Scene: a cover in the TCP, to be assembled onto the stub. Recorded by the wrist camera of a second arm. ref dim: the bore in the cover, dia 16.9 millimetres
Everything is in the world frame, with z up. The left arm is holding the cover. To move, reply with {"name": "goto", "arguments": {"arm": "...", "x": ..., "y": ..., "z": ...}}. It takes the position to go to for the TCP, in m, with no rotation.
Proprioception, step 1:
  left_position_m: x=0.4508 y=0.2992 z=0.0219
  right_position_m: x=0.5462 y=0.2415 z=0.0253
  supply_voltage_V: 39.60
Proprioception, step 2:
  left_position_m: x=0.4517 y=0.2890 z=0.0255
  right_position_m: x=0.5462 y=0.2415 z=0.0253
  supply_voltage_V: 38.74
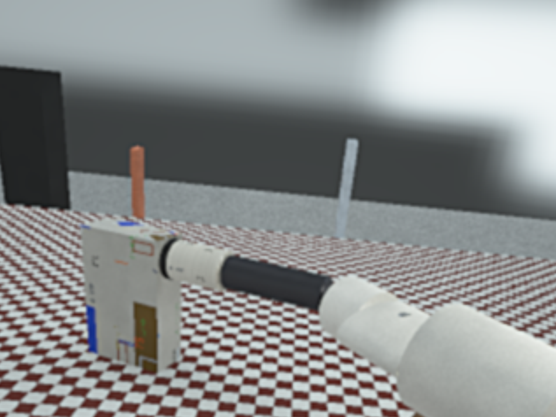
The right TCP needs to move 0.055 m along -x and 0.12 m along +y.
{"name": "goto", "arguments": {"arm": "right", "x": 0.4912, "y": 0.3615, "z": 0.0253}}
